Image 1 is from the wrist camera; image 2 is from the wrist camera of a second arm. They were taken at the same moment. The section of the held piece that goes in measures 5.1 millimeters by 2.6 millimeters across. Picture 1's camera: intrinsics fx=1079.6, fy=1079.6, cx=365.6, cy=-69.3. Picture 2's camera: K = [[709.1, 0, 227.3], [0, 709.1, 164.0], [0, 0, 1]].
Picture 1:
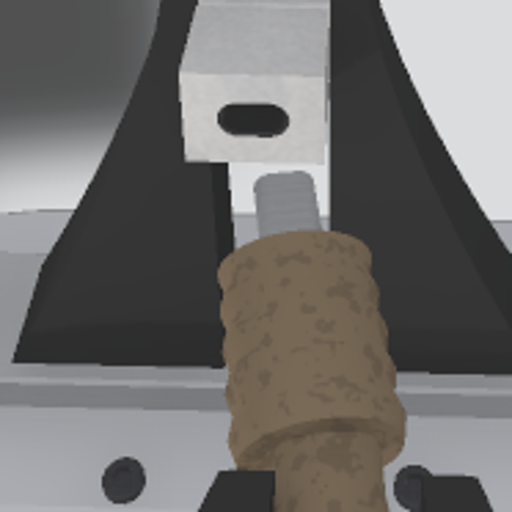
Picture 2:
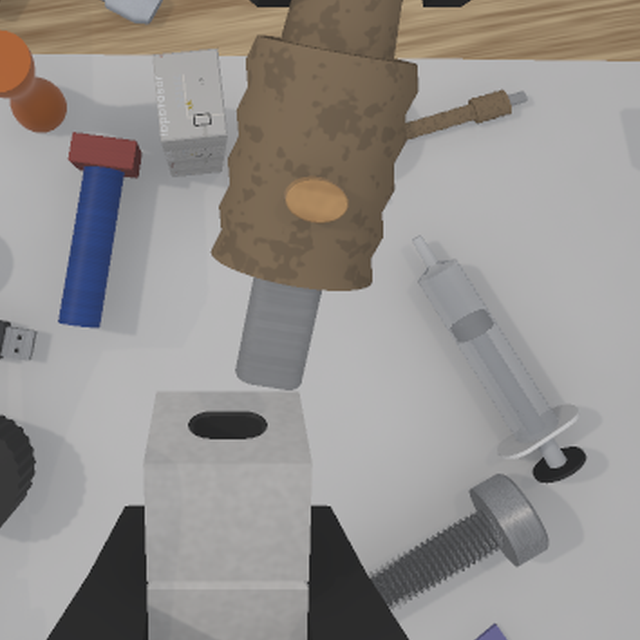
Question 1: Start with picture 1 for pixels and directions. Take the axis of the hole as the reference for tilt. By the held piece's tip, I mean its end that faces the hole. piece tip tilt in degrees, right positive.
-10.0

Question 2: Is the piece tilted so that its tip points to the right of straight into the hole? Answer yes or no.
no

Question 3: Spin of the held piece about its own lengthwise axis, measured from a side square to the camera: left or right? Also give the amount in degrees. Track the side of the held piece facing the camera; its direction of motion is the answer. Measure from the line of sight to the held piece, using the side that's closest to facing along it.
Right, 5.1°

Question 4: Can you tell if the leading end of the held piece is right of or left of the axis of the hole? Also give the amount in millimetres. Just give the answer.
Right, 3 mm

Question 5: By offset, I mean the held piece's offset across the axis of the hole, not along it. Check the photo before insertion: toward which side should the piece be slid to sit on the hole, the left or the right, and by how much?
The left, 3 mm

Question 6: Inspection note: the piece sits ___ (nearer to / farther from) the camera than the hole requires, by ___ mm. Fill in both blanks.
Farther from, 2 mm

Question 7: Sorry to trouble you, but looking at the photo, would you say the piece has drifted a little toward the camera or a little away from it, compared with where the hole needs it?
away

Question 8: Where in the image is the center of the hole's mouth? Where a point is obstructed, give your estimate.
(253, 120)

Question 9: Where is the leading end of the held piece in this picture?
(283, 182)

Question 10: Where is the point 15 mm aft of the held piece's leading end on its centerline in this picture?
(303, 326)

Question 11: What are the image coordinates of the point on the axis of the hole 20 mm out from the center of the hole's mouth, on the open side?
(225, 300)

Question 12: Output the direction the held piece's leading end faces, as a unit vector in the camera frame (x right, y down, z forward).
[-0.16, -0.50, 0.85]

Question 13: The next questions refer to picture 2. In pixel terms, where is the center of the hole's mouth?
(227, 424)

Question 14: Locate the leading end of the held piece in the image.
(267, 378)

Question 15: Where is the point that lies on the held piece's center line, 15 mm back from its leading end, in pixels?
(307, 192)

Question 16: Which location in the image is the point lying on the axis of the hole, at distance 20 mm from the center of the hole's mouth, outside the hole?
(227, 185)

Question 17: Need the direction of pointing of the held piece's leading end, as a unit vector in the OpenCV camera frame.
[-0.17, 0.96, 0.23]

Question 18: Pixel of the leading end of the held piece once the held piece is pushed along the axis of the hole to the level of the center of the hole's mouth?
(266, 441)

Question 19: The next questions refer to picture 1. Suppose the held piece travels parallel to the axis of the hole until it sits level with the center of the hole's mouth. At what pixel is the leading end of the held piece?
(288, 140)
